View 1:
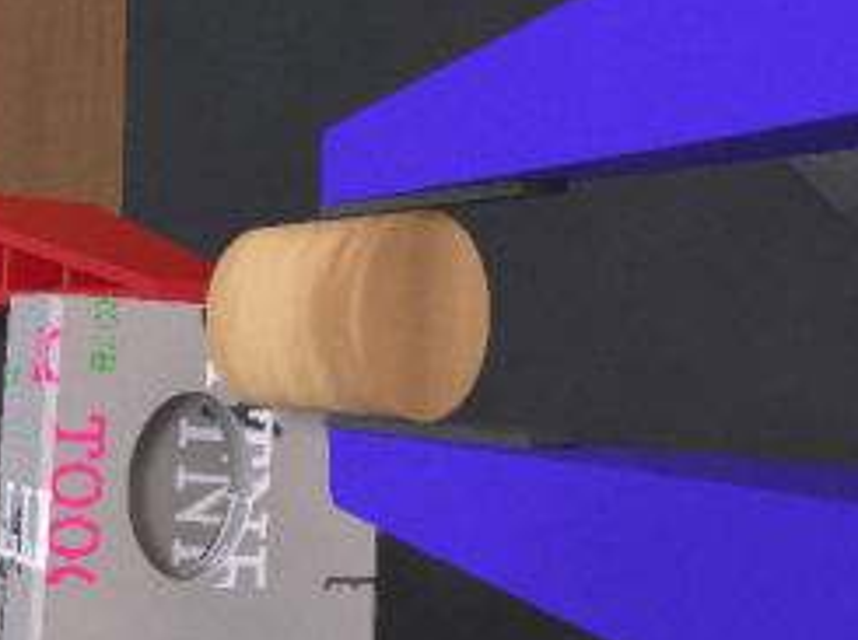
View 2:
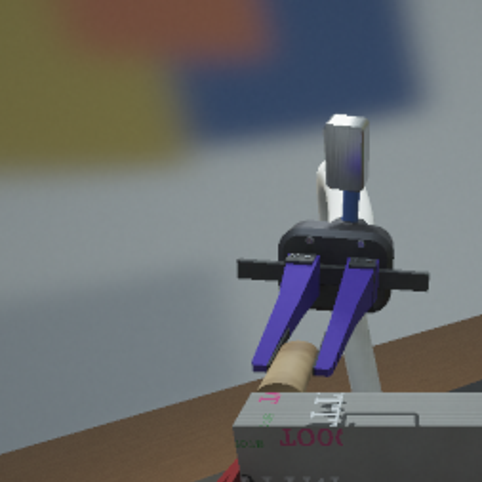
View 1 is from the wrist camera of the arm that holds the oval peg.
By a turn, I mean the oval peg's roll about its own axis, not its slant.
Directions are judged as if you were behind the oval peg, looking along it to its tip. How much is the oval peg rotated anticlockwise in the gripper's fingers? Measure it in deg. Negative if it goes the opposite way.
-4.4
